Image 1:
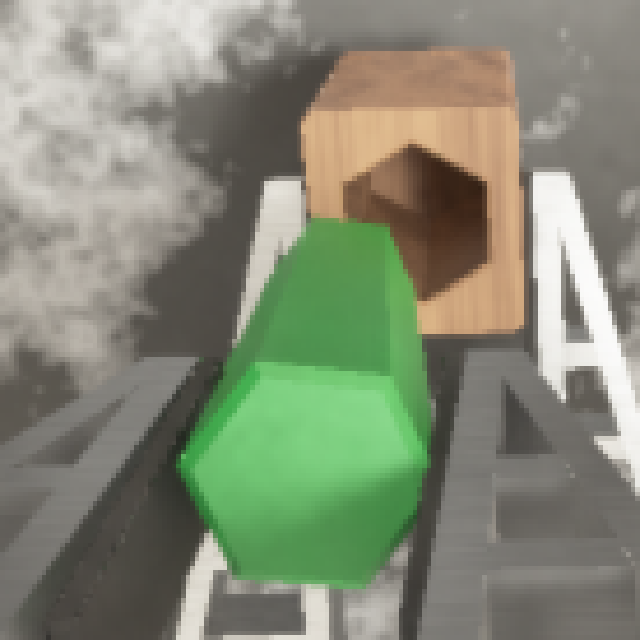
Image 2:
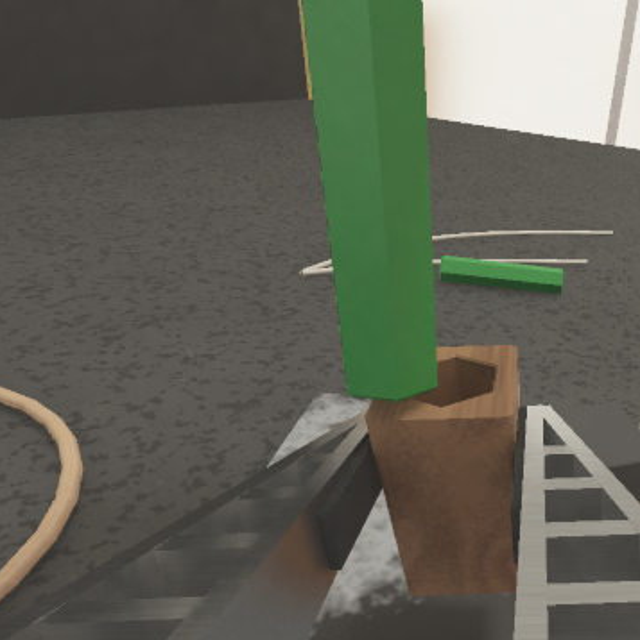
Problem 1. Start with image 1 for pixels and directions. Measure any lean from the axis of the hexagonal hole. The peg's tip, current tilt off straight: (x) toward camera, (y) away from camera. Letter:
y
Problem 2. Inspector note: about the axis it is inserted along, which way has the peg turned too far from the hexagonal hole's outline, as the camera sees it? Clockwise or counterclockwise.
counterclockwise
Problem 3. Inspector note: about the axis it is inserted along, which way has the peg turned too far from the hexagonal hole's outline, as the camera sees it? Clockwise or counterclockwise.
counterclockwise
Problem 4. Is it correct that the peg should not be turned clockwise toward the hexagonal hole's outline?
No
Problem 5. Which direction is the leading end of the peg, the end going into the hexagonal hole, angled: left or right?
left
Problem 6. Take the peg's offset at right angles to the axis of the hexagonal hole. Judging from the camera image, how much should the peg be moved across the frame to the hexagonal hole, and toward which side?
7.5 mm toward the right
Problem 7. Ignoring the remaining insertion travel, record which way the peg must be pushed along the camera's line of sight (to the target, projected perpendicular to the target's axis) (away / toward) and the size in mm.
Toward, 8.9 mm
